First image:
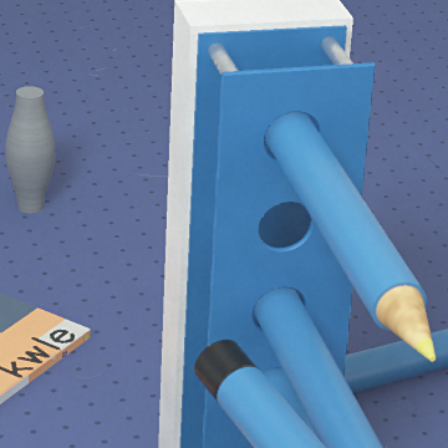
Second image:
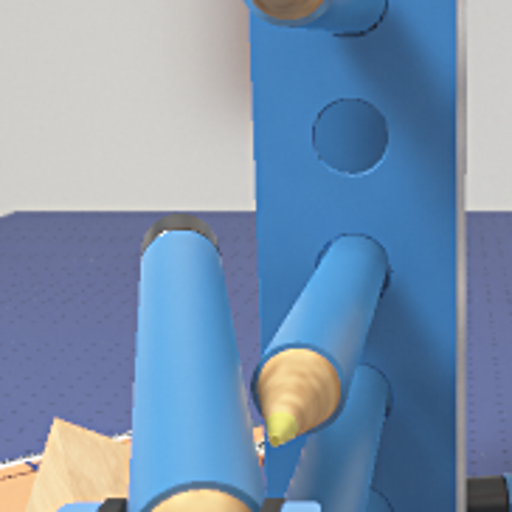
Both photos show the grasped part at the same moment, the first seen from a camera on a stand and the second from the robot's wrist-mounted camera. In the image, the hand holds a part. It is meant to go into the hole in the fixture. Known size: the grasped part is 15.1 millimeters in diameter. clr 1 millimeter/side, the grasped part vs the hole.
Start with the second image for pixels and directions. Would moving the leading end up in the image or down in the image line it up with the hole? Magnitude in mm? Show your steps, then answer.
Leading end at (180, 248), hole at (350, 137)
Gap along the axis ≈ 37.2 mm
Pushed straight in, it lands at (218, 220)
Its miss has a component of 83.1 px down in the image
Scale that way ≈ 4.31 px/mm
Offset = 83.1 / 4.31 = 19.3 mm
Answer: up, 19.3 mm
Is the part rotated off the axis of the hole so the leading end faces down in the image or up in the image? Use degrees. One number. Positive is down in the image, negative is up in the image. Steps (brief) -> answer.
Leading end at (180, 248)
50 mm back along its center line: (185, 328)
If it were straight, that would be at (106, 304)
The difference has a component of 26.8 px down in the image
At about 6.08 px/mm, that's 26.8 / 6.08 = 4.4 mm
Its back end leans asin(4.4 / 50) = 5° that way, so its leading end points up in the image
Answer: -5
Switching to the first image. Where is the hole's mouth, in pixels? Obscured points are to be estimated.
(285, 226)
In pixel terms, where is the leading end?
(215, 358)
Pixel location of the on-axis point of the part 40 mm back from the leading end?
(285, 442)
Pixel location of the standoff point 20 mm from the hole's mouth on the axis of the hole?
(305, 260)
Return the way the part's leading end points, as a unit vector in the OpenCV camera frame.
[-0.59, -0.54, 0.60]
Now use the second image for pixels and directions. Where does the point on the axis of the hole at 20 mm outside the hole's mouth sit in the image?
(342, 145)
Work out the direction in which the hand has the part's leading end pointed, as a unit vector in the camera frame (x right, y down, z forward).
[-0.24, -0.28, 0.93]
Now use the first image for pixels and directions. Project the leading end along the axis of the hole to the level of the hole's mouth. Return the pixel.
(183, 290)
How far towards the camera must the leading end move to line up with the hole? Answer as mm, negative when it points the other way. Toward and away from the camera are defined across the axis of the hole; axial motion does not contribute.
3.9
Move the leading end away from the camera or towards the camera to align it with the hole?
towards
